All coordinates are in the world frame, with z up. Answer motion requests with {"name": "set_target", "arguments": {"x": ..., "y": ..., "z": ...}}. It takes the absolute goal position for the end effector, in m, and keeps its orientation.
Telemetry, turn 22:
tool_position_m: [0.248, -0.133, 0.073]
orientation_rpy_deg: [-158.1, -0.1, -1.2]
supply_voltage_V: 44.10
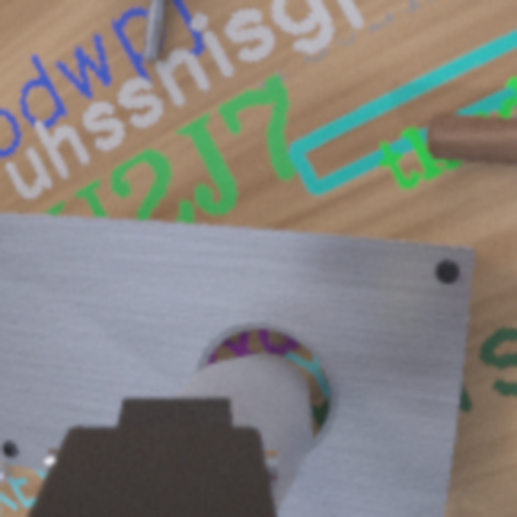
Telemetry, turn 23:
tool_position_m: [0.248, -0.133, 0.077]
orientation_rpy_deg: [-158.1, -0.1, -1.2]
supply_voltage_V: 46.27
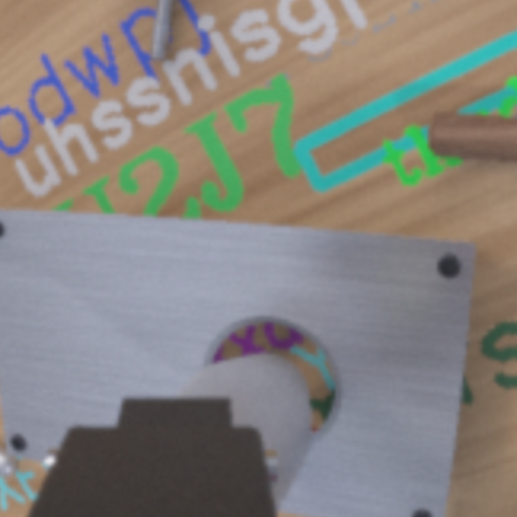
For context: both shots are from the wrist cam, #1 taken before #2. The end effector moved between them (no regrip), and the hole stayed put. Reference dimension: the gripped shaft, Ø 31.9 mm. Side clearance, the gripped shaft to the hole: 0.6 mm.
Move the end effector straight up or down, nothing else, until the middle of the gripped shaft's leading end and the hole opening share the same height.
{"name": "set_target", "arguments": {"x": 0.248, "y": -0.133, "z": 0.072}}
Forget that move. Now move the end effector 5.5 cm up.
{"name": "set_target", "arguments": {"x": 0.248, "y": -0.133, "z": 0.132}}
